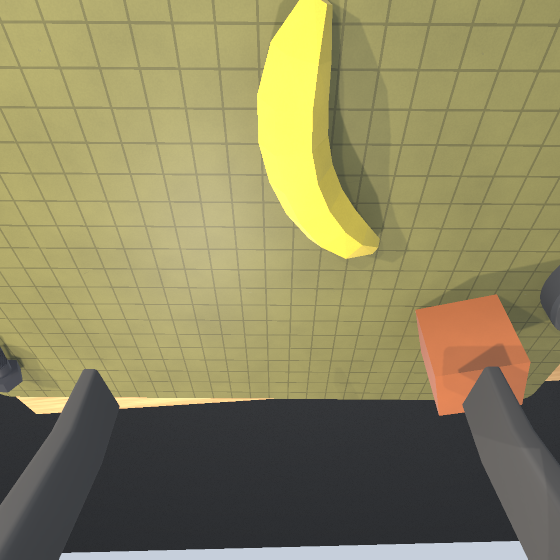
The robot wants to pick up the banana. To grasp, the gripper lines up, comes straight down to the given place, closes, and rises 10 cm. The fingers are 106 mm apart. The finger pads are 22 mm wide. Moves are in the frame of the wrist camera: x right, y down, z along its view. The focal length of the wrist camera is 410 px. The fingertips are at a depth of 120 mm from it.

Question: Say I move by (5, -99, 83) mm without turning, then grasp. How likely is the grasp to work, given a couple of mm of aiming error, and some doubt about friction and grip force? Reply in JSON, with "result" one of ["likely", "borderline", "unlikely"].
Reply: {"result": "borderline"}

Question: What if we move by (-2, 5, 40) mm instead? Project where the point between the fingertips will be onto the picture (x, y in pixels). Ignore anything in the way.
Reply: (281, 374)

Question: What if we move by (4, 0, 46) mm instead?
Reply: (297, 358)
